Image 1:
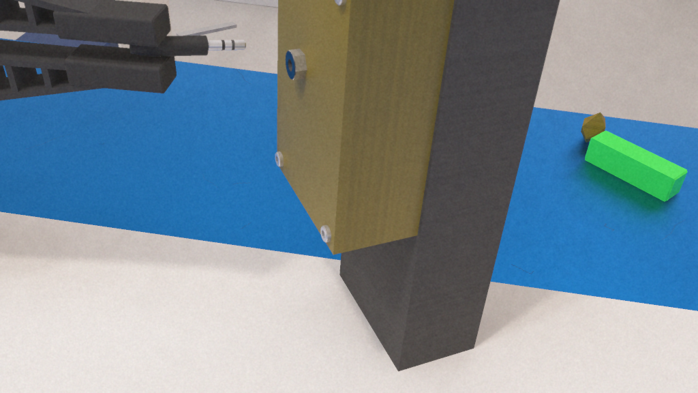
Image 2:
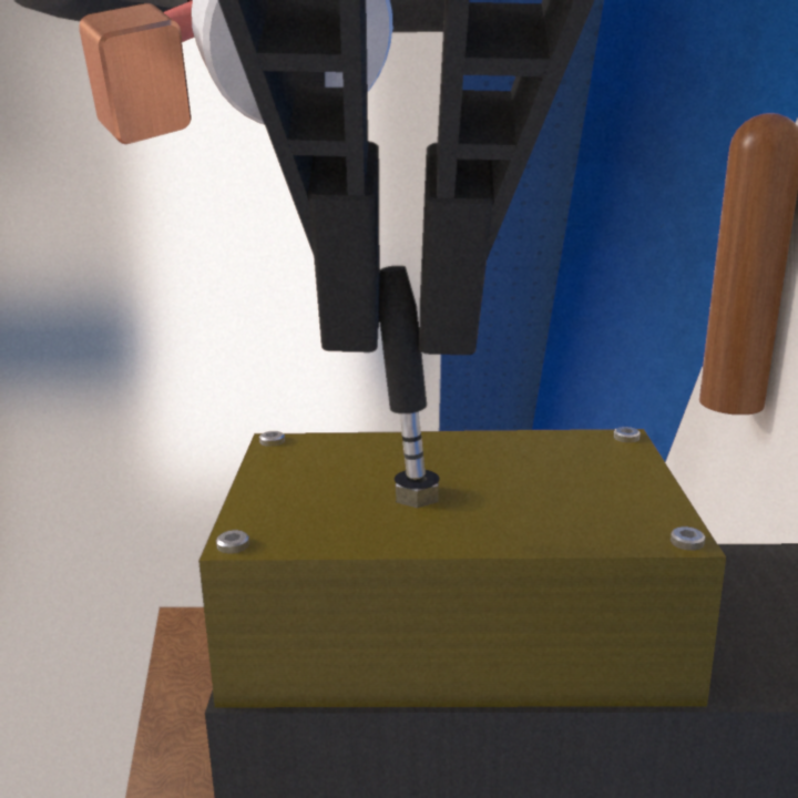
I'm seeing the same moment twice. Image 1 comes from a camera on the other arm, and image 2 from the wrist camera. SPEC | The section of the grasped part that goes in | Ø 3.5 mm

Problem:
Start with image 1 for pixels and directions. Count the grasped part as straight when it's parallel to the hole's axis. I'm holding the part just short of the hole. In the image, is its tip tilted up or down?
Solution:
Down
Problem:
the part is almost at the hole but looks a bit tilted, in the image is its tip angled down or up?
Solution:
its tip is angled down.
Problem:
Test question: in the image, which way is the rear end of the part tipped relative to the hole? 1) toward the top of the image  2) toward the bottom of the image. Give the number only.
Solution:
1
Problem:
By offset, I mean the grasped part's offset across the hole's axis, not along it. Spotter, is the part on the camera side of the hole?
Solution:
No
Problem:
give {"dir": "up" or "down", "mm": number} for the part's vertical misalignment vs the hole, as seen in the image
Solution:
{"dir": "up", "mm": 8.7}
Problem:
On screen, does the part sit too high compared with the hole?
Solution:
Yes
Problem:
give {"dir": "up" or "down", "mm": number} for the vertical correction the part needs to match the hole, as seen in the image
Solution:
{"dir": "down", "mm": 8.7}
